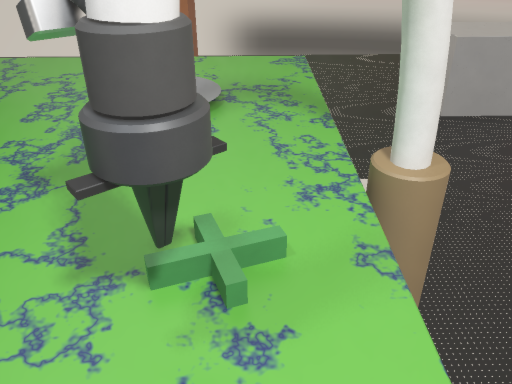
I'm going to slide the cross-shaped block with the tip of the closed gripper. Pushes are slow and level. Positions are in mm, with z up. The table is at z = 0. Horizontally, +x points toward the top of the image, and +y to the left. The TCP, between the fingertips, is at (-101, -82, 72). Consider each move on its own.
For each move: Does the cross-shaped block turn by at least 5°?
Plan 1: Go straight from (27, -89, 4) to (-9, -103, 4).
No
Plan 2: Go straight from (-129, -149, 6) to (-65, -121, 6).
No
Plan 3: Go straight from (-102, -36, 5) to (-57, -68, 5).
Yes
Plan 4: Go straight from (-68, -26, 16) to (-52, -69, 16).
No
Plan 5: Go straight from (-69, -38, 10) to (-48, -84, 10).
No
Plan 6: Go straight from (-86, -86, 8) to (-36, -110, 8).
No
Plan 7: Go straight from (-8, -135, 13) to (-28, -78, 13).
Yes
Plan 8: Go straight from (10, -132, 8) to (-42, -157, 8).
Yes
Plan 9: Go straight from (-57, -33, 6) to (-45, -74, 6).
No
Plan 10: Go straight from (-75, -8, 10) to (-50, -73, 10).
No
